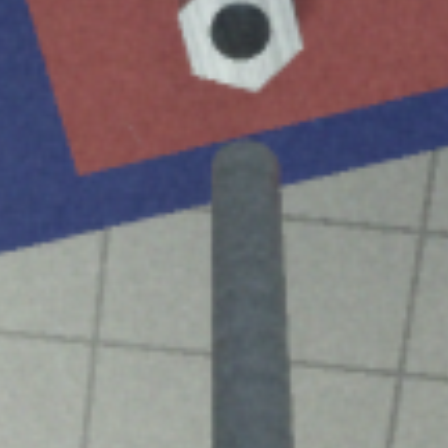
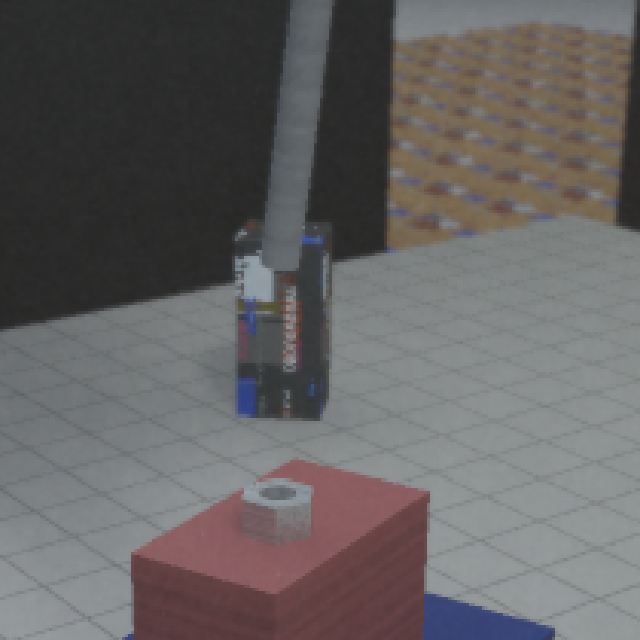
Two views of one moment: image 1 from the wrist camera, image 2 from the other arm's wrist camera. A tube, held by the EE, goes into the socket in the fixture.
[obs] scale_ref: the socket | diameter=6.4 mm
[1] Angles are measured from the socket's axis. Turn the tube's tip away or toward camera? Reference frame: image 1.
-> away
